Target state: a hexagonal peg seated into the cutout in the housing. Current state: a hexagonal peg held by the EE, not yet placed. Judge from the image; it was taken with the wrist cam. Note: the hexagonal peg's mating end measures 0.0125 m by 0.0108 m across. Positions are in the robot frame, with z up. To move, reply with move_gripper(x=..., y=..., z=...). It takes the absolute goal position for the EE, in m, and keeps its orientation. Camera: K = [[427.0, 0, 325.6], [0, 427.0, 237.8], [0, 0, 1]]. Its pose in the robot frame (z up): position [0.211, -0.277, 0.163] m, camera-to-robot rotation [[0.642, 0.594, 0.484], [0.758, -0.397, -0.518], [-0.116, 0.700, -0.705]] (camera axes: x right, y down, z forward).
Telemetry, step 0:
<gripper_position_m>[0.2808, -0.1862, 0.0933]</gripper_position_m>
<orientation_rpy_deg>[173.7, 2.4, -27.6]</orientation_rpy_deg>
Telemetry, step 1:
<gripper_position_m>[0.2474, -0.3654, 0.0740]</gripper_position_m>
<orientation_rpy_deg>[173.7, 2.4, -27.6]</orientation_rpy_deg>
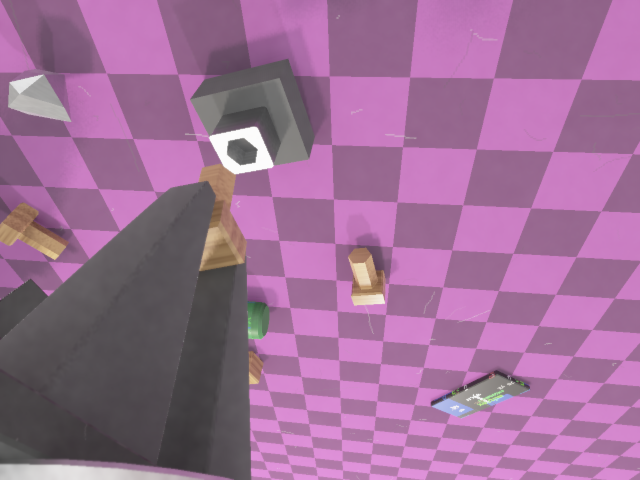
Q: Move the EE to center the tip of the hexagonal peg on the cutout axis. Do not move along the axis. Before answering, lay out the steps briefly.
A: Now at [0.2474, -0.3654, 0.0740]
Move by [0.0043, -0.0017, 0.0000]
x: 0.2474 + 0.0043 = 0.2517
y: -0.3654 - 0.0017 = -0.3671
z: 0.0740 + 0.0000 = 0.0740
=> move_gripper(x=0.2517, y=-0.3671, z=0.0740)
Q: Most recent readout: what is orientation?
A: [173.7, 2.4, -27.6]
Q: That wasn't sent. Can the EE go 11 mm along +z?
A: move_gripper(x=0.2474, y=-0.3654, z=0.0850)
